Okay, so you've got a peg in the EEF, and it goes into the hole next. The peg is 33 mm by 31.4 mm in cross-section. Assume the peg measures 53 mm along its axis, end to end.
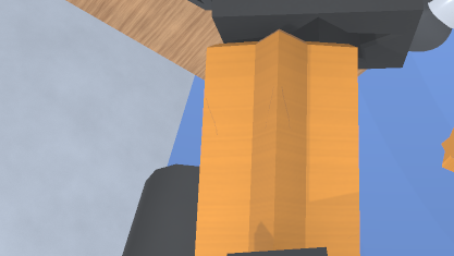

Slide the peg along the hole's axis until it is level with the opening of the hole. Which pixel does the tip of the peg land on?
(283, 44)

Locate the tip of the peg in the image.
(283, 50)

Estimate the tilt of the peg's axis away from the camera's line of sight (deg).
73.4

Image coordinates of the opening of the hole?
(319, 45)

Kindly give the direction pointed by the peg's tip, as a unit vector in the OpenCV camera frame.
[0.00, -0.94, 0.33]

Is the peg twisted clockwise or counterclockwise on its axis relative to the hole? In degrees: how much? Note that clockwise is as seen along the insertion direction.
0.1° counterclockwise

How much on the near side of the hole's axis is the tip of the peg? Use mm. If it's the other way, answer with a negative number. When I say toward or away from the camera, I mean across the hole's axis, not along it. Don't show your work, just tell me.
2

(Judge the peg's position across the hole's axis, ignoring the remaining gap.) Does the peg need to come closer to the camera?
No.

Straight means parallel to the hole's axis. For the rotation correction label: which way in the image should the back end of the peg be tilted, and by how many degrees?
Right, 2.2°

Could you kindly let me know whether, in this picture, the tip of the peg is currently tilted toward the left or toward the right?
The tip is tilted toward the right.

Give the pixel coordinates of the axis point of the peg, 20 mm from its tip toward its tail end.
(281, 138)

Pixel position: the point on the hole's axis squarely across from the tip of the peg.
(319, 51)

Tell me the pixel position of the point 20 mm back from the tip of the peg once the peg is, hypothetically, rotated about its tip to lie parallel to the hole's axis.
(285, 138)
